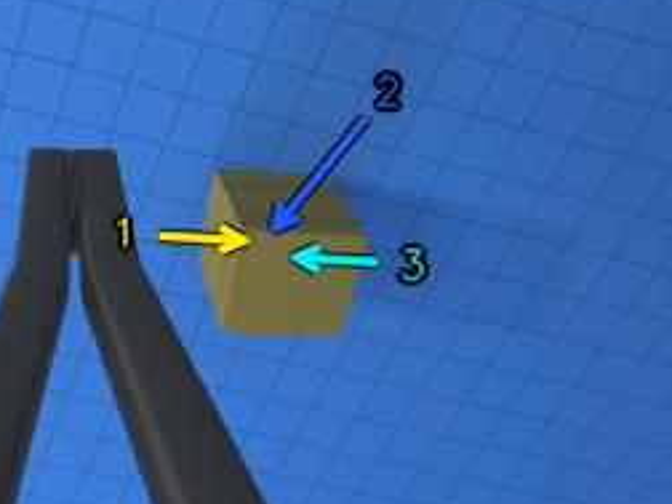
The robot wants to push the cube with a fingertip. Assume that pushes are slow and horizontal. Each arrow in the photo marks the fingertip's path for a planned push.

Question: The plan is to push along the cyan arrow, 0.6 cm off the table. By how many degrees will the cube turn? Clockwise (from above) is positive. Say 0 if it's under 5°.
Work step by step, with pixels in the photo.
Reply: The push goes from [374, 261] to [295, 257].
In the photo, it goes mostly left.
The center of mass is at [275, 249]. Projected to the push's height, it's at [264, 227].
The push's line passes below the center of mass.
Pushing left, below the center of mass, turns it clockwise.
Answer: 28
